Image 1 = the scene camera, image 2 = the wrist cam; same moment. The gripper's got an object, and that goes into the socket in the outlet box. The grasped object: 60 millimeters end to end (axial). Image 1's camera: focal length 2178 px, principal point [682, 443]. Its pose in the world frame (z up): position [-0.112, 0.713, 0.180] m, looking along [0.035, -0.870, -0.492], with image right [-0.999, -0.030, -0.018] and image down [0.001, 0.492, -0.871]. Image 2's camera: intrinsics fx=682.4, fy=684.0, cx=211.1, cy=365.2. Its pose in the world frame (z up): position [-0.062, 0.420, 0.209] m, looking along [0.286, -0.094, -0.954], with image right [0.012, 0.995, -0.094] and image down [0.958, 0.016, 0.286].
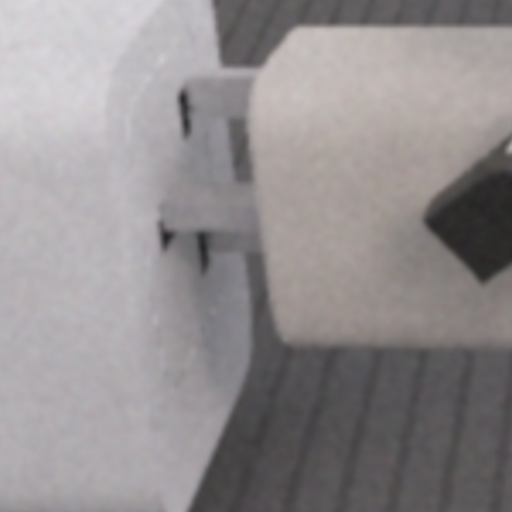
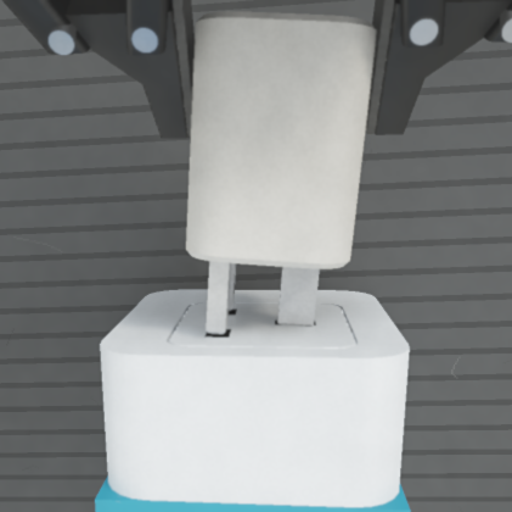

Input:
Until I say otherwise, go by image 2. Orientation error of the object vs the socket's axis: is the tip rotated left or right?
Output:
left

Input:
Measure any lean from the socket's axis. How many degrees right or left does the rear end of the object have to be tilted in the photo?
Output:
4° left.

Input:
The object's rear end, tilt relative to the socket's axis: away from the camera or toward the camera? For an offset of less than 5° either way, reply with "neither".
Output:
neither

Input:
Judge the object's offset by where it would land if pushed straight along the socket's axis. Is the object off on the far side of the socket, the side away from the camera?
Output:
No

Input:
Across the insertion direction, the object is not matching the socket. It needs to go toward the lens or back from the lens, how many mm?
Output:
Back from the lens, 3 mm.
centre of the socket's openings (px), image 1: [179, 206]
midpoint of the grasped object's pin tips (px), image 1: [182, 185]
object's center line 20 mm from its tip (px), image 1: [315, 186]
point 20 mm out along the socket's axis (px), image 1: [313, 205]
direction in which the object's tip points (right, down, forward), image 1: [-0.99, -0.02, 0.10]
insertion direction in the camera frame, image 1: [-1.00, 0.00, 0.03]
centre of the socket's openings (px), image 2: [262, 322]
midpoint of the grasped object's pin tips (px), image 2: [262, 321]
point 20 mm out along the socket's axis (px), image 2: [263, 235]
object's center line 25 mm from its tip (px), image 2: [271, 209]
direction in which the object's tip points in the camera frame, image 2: [-0.05, 0.95, 0.30]
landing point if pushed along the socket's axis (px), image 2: [262, 325]
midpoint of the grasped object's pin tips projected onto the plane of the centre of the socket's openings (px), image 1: [176, 185]
